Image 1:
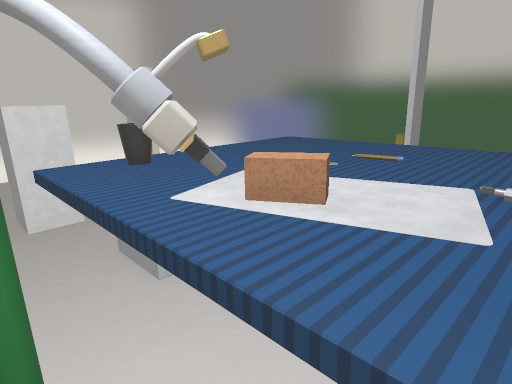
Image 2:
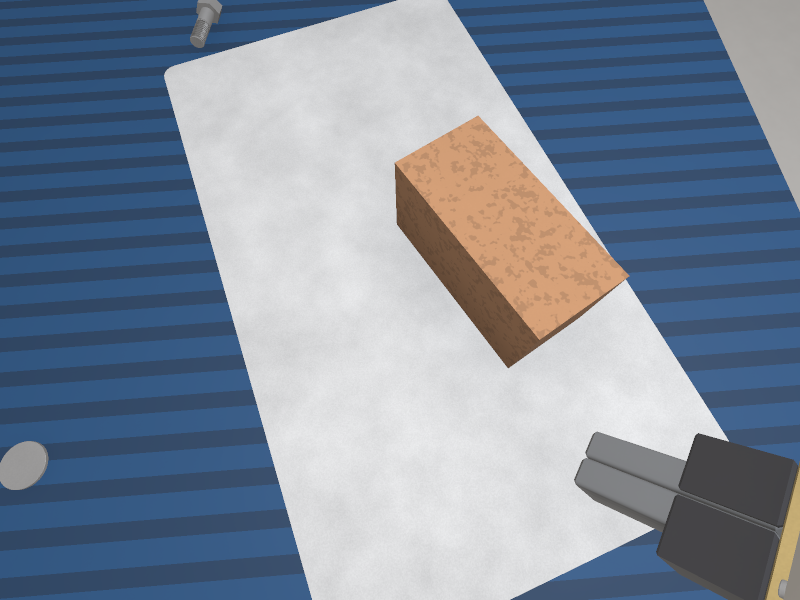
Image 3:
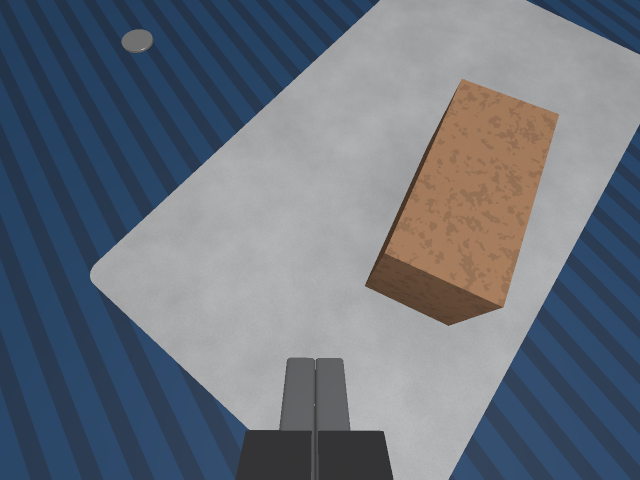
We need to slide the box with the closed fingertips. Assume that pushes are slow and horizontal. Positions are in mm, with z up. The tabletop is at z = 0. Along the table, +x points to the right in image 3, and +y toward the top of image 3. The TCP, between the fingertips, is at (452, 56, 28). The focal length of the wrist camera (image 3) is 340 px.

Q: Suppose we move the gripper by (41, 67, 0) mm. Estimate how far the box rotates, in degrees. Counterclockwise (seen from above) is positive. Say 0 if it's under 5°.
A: -7

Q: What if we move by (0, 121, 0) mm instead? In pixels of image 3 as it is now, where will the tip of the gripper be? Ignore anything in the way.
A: (315, 155)

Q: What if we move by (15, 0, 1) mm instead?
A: (347, 375)

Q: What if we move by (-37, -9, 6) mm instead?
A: (230, 397)

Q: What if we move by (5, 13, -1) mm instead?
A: (325, 345)
